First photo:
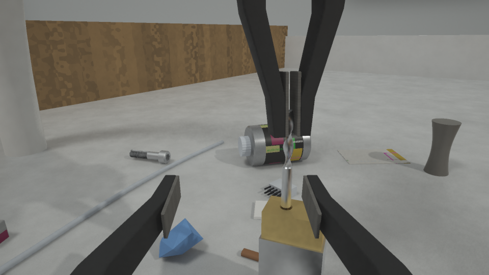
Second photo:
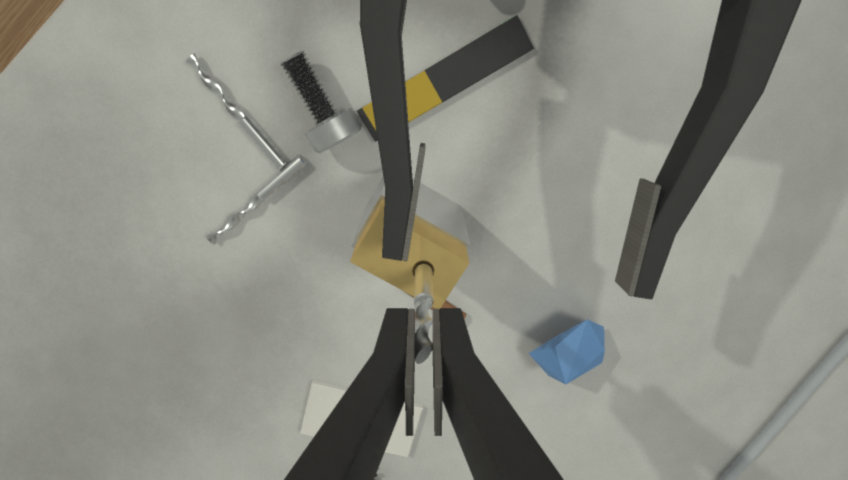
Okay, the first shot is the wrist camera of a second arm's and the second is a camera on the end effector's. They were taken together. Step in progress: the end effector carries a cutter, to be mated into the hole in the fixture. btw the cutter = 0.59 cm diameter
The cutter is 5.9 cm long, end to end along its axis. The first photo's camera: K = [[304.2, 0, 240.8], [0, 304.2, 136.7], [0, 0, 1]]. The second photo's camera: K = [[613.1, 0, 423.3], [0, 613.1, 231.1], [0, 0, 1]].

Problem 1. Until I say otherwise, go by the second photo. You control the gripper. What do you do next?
It's lined up and straight, so push it straight in.
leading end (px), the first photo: (285, 206)
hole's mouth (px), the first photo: (286, 206)
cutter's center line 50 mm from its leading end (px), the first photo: (289, 126)
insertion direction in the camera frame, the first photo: [0.01, 0.95, 0.32]
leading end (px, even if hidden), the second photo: (423, 271)
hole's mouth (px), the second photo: (423, 270)
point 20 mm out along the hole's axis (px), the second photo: (423, 293)
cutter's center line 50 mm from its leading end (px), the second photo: (423, 338)
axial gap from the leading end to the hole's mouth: 0.2 mm
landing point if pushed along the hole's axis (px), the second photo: (423, 271)
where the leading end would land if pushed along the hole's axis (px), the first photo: (285, 206)
